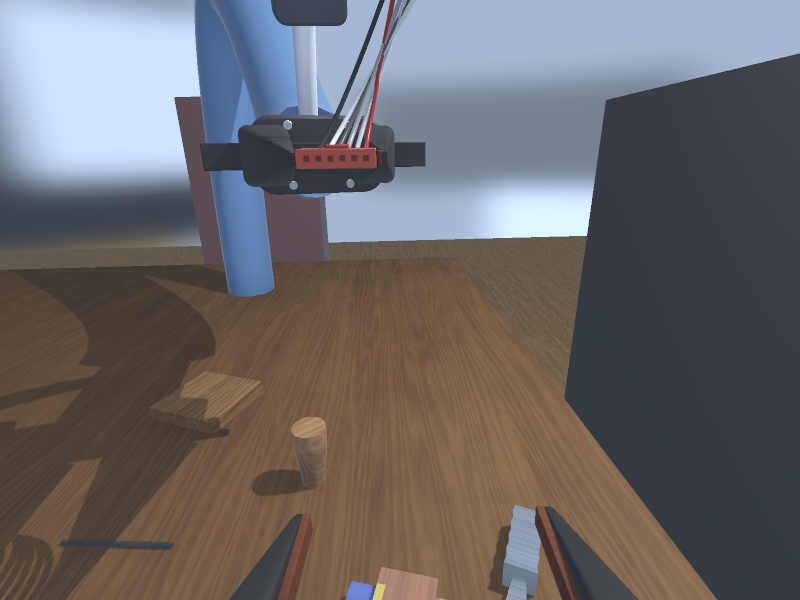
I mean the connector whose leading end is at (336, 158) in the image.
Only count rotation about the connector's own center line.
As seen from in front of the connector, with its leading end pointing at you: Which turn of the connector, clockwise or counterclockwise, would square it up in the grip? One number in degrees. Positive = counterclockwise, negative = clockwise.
0
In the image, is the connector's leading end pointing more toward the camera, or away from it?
Toward
